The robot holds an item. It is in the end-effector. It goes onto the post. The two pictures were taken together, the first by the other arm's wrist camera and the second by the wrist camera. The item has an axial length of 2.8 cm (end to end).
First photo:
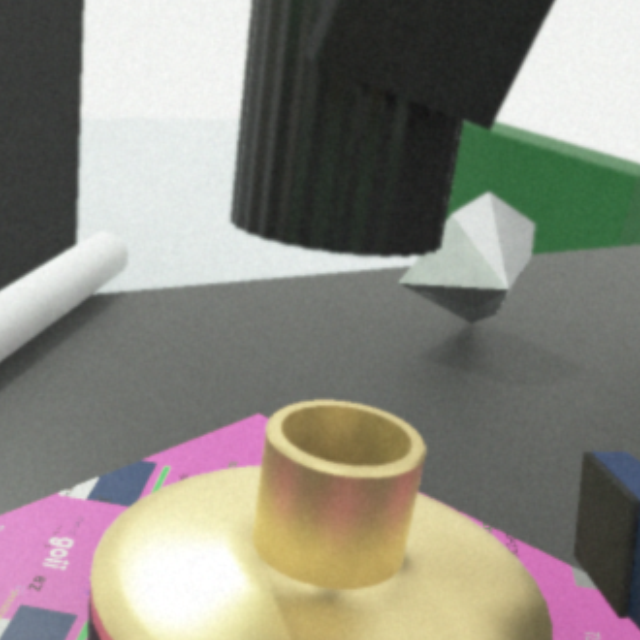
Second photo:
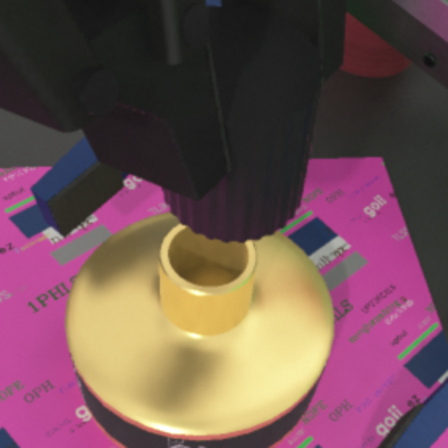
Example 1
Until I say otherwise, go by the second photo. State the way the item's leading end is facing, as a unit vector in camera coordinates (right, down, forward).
[-0.16, 0.50, 0.85]

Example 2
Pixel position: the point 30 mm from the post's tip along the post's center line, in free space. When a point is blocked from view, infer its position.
[215, 155]

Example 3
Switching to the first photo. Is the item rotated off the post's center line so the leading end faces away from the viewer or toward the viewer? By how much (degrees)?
4° toward

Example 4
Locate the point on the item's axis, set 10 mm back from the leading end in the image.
[346, 146]

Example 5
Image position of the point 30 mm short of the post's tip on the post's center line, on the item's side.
[383, 210]

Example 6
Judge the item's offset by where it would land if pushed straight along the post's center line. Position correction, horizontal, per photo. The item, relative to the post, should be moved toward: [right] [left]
Right

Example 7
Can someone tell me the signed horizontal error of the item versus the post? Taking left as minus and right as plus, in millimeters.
-5 mm

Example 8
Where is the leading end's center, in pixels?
[335, 231]

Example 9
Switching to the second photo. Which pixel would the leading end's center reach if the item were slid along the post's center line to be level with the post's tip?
[225, 269]

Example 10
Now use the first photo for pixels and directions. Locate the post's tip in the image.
[346, 434]

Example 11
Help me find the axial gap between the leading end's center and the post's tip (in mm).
27

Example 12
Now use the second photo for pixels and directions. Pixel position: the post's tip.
[208, 253]

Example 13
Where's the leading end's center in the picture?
[233, 185]

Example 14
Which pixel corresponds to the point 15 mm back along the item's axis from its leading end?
[235, 126]

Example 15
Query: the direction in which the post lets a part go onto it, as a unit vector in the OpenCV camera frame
[-0.19, 0.54, 0.82]

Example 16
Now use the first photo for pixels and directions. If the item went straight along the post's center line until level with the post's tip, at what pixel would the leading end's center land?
[306, 427]

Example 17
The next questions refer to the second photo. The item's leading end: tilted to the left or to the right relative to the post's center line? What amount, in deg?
2° right

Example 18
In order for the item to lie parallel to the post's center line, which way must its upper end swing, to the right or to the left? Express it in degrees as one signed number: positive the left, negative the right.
-2
